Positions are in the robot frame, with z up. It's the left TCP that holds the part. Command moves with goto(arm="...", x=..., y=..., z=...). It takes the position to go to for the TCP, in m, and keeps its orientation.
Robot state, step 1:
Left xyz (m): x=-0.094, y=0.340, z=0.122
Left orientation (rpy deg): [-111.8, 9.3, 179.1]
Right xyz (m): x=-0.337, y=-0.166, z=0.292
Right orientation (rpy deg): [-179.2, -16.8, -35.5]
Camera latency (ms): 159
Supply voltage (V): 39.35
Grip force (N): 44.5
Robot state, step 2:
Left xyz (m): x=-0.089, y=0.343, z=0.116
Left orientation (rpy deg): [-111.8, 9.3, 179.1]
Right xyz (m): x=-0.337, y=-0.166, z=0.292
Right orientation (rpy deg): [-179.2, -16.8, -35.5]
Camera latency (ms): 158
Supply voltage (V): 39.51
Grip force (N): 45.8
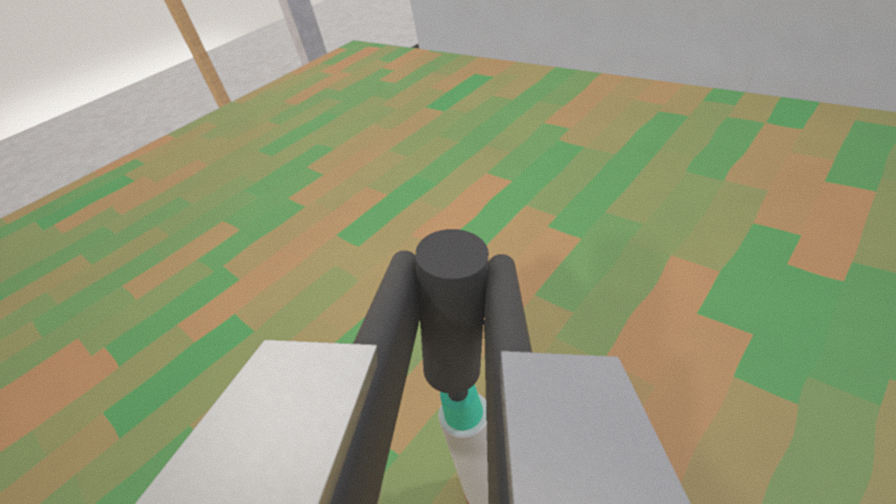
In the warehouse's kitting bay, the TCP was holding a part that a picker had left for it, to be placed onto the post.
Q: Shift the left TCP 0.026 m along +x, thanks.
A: goto(arm="left", x=-0.063, y=0.343, z=0.116)
